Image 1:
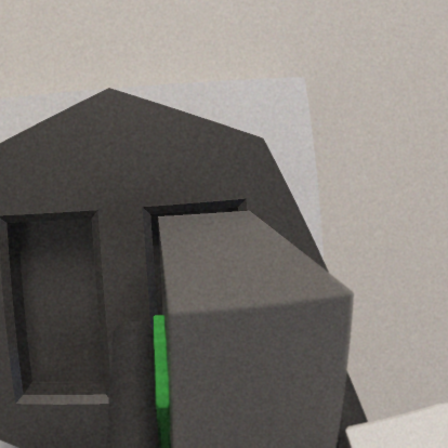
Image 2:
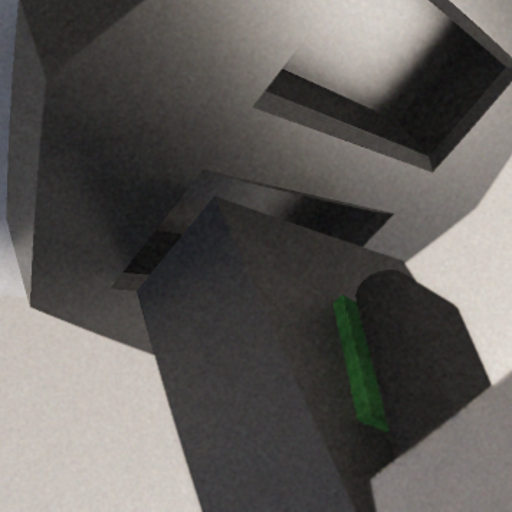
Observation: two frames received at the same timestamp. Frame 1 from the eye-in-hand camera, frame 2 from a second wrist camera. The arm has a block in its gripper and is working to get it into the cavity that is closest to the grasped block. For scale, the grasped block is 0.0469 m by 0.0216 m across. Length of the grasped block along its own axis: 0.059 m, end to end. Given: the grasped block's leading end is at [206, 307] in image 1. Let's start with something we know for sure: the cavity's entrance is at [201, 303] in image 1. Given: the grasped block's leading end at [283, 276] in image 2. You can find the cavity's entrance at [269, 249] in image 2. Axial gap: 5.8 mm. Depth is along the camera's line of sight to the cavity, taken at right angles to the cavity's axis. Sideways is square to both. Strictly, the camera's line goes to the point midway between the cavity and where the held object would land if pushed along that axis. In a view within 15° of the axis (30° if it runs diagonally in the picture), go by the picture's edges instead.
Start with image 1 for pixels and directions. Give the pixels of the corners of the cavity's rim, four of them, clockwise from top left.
[150, 214], [239, 207], [248, 384], [163, 393]
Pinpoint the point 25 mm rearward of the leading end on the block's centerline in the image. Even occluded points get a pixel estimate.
[221, 353]
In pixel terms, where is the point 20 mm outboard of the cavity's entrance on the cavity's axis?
[213, 321]
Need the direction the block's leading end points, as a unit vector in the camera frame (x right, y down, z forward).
[0.03, -0.05, 1.00]
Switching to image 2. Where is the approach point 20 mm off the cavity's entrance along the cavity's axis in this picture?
[325, 341]
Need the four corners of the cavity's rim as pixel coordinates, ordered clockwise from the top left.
[206, 181], [383, 219], [311, 292], [125, 282]
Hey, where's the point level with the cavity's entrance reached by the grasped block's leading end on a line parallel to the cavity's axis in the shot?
[268, 251]
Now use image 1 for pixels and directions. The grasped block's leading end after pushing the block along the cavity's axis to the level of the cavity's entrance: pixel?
[203, 302]
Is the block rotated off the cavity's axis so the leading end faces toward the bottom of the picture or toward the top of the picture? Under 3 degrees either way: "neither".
up
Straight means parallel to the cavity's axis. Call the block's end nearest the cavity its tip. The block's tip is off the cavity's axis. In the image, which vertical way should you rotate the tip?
Down
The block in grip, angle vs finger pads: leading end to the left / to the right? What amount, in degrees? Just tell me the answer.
0 degrees
